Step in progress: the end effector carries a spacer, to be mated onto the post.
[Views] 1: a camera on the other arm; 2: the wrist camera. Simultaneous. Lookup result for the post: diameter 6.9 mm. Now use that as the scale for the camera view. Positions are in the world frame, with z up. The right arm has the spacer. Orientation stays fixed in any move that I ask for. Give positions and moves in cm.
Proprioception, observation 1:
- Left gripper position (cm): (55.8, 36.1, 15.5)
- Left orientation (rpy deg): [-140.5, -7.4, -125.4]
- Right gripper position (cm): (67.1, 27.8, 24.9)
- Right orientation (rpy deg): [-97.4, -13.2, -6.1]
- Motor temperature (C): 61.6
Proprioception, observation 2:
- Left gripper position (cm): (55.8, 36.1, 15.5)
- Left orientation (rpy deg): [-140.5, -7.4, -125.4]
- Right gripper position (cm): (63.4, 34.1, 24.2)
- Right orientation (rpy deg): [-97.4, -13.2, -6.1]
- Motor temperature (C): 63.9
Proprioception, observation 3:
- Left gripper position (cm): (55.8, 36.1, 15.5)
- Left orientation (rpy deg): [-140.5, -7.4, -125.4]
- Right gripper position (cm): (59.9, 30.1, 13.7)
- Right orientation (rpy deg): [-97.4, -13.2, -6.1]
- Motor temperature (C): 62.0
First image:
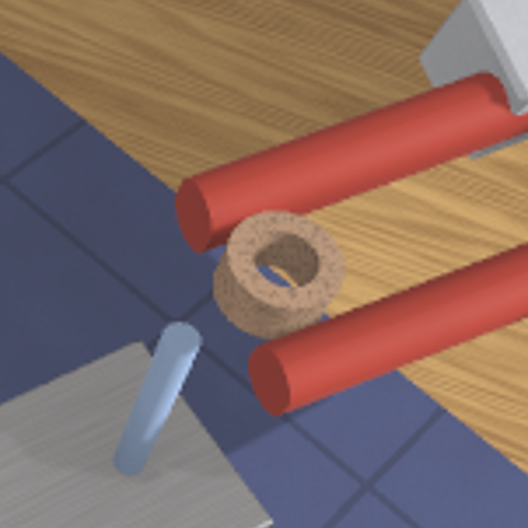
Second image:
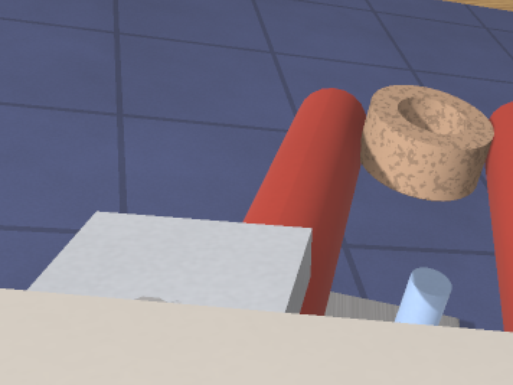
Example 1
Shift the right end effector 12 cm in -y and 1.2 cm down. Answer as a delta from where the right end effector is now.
(0.0, -12.0, -1.2)

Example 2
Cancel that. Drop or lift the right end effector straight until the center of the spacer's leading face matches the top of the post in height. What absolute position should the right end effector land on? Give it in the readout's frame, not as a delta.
(59.9, 30.1, 11.5)
